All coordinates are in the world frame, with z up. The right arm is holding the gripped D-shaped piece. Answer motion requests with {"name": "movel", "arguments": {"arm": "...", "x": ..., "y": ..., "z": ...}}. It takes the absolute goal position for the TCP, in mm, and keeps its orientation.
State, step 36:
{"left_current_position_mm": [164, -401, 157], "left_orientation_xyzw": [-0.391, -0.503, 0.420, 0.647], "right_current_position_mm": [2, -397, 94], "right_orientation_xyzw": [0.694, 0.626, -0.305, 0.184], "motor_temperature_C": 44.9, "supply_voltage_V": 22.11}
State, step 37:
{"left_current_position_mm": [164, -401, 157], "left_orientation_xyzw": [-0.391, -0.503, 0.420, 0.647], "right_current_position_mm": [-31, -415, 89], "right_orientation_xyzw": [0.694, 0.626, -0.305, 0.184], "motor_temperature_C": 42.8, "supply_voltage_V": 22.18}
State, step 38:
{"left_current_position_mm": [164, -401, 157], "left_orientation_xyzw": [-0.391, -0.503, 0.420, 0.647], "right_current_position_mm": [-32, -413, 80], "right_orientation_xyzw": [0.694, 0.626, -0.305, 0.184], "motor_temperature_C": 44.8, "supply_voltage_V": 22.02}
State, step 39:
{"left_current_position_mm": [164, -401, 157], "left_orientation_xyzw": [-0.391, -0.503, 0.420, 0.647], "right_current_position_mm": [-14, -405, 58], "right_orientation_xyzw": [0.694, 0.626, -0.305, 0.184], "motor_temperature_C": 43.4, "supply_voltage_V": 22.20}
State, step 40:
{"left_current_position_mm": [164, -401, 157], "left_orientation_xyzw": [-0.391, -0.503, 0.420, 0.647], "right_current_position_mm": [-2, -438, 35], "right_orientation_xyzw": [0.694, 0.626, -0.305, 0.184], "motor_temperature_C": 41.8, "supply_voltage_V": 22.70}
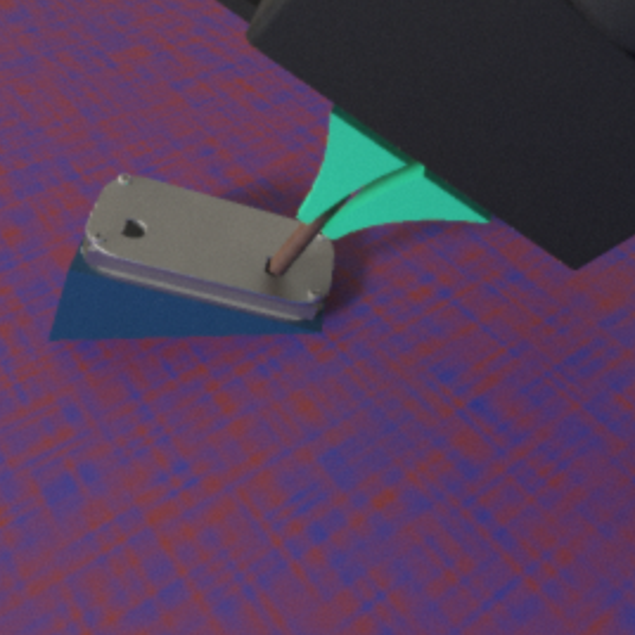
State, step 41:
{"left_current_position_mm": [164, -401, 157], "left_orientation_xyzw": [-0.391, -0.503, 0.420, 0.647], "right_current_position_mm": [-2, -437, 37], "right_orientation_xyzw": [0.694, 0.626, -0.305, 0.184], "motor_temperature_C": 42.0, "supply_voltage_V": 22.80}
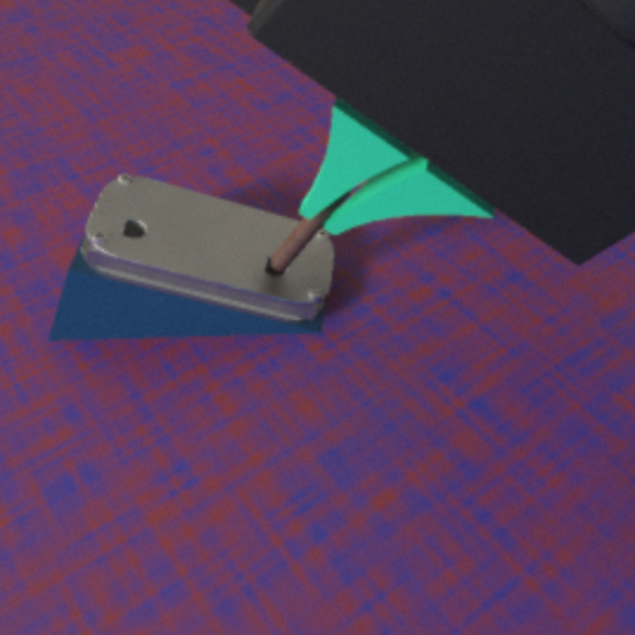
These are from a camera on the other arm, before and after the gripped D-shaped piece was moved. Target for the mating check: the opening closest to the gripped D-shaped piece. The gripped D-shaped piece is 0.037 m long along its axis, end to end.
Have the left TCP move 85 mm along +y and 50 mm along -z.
{"name": "movel", "arguments": {"arm": "left", "x": 164, "y": -316, "z": 107}}
